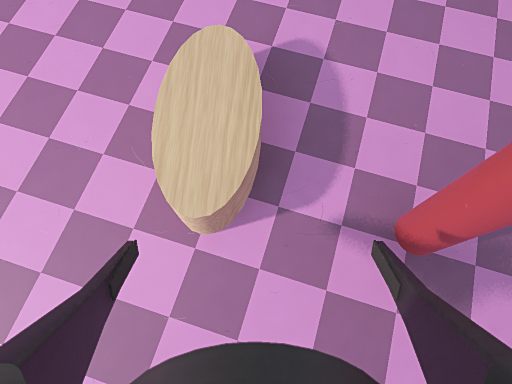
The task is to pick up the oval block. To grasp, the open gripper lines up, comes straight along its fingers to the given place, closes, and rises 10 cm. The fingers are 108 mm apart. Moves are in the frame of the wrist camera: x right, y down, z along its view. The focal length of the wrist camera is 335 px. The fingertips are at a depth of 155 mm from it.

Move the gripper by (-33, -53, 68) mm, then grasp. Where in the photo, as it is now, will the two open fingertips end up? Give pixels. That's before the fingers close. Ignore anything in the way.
(124, 150) and (287, 151)

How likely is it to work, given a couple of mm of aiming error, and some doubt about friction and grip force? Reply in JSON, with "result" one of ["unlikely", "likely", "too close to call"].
{"result": "likely"}

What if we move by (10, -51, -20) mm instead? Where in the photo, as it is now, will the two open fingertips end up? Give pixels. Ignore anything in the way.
(146, 127) and (414, 128)

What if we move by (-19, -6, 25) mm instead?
(118, 227) and (319, 227)
